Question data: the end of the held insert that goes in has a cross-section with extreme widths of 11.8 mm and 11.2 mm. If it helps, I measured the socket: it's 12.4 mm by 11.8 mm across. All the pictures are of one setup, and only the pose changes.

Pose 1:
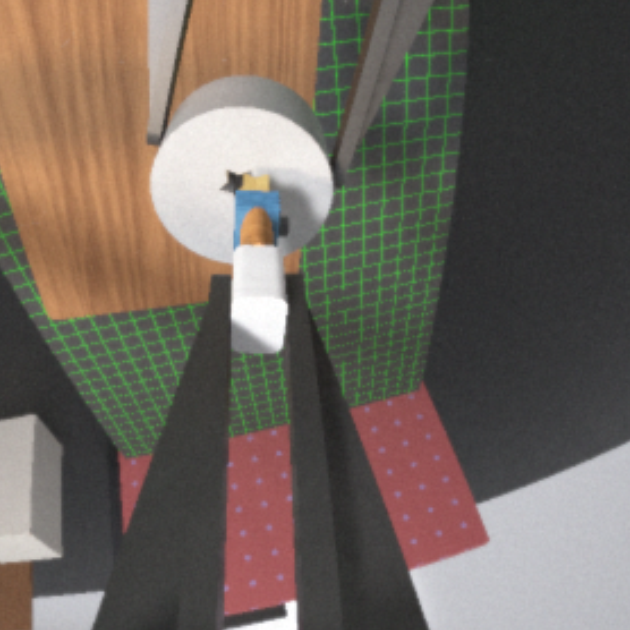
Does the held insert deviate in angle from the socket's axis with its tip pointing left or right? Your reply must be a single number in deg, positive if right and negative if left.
-2
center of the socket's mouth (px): [239, 185]
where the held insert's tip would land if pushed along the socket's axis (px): [255, 186]

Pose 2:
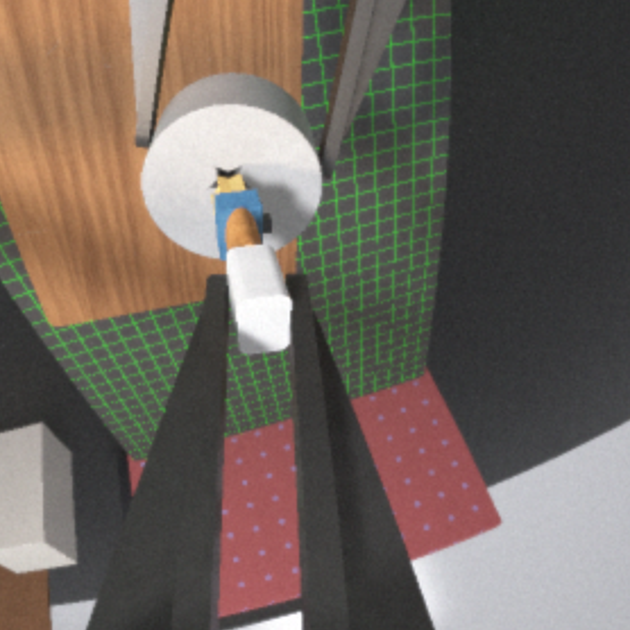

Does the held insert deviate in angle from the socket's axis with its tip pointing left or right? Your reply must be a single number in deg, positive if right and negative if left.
-9
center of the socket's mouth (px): [229, 182]
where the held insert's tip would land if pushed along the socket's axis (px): [229, 182]
